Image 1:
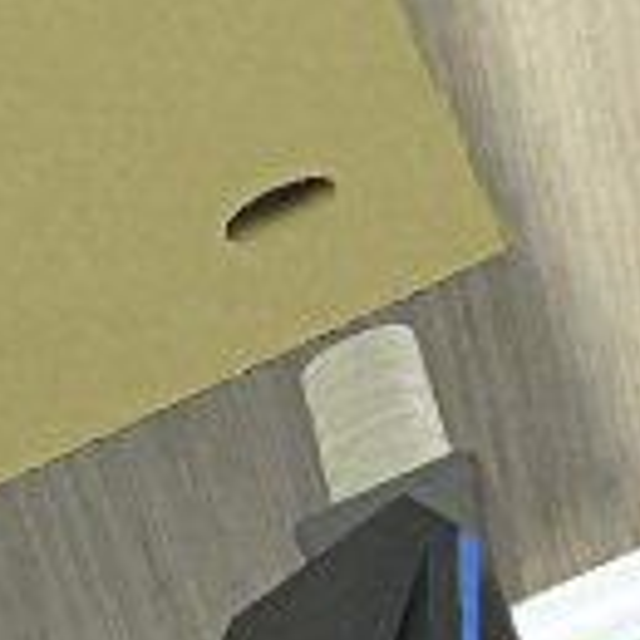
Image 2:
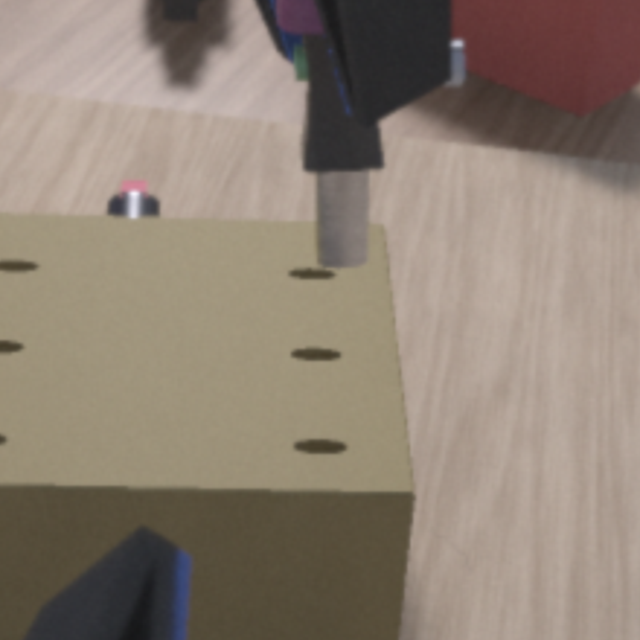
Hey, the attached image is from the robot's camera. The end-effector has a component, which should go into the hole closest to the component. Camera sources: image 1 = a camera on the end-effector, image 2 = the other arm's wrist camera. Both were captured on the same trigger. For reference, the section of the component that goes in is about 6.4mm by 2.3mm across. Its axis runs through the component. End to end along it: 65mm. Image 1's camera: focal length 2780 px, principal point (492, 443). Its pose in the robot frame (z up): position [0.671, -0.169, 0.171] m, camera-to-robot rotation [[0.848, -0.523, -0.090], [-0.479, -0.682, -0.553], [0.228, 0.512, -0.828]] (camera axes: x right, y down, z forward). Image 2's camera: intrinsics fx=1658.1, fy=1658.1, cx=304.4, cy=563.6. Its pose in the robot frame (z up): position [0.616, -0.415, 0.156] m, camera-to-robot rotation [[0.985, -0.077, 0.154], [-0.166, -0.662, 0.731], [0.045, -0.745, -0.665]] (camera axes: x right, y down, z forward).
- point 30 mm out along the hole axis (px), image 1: (377, 469)
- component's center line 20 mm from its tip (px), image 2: (342, 119)
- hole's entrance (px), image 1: (281, 211)
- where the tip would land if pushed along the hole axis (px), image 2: (330, 428)
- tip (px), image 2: (342, 262)
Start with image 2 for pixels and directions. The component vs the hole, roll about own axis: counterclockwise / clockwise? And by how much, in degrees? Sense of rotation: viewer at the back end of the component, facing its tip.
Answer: counterclockwise, 2°
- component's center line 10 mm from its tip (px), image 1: (388, 468)
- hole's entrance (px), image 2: (320, 446)
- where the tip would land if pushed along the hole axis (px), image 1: (276, 145)
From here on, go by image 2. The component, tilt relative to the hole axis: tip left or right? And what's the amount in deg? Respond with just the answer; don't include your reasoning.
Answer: right, 3°
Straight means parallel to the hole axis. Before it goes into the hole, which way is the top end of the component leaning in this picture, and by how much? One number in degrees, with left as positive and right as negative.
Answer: 3°
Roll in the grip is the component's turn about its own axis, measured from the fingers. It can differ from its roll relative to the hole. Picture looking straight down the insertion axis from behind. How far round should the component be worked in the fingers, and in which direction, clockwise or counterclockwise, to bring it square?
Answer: 25° counterclockwise
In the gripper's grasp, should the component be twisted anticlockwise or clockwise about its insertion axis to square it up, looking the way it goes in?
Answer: Anticlockwise
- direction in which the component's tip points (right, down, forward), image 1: [-0.20, -0.59, 0.78]
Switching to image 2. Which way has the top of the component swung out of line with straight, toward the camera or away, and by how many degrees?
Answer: Toward the camera, 5°
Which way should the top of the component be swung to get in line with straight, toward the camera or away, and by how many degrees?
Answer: Away from the camera, 5°
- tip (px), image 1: (356, 352)
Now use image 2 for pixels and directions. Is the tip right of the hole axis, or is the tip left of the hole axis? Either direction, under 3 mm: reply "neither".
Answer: neither
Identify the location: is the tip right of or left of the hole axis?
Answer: right
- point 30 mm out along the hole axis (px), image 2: (333, 247)
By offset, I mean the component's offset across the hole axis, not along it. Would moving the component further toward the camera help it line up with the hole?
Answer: Yes
